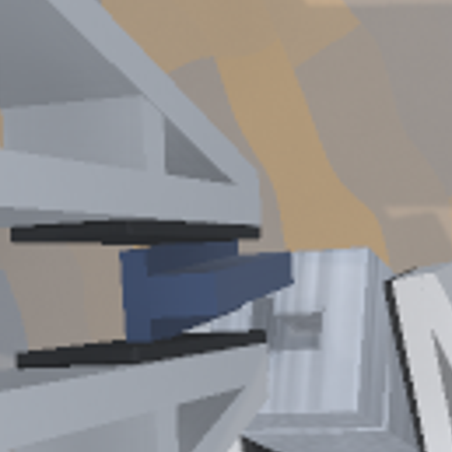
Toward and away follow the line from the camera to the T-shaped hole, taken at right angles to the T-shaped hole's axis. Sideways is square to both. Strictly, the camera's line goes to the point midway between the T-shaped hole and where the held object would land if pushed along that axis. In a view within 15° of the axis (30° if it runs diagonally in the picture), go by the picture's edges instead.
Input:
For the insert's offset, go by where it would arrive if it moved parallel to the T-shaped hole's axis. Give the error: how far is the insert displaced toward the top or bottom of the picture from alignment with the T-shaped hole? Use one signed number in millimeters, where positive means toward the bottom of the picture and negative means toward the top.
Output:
-3.2 mm

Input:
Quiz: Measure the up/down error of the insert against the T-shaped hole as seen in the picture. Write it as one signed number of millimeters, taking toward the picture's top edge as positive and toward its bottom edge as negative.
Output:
+3.2 mm

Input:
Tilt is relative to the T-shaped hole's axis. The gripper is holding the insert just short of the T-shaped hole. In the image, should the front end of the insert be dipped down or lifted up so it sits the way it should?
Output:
down

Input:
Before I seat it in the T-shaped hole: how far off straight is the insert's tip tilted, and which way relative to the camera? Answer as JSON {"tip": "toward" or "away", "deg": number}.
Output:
{"tip": "away", "deg": 23}

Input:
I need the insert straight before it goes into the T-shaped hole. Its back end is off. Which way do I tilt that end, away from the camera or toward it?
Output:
Away from the camera.

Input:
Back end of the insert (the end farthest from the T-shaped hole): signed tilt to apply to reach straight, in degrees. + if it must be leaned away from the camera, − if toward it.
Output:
23°

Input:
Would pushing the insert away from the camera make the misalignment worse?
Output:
Yes

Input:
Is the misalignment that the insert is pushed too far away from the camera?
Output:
Yes
